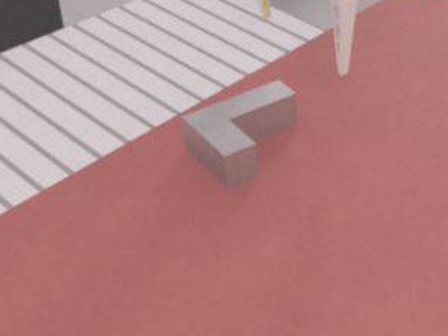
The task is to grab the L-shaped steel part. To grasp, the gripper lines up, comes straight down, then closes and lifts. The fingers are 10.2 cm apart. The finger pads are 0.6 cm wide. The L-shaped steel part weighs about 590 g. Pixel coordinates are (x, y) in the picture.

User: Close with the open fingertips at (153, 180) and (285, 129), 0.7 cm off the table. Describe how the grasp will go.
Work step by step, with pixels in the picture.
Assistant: Way in: clear.
The fingers overlap it by 2.0 cm from their tips.
Width at the pads: 2.3 cm
Once gripped, the pads press on it head-on.
Weight: about 590 g
Center of mass: (237, 130), 2.0 cm horizontally from the middle of where it's gripped
The pads can hold that.
Answer: It's held firmly, and lifts cleanly.
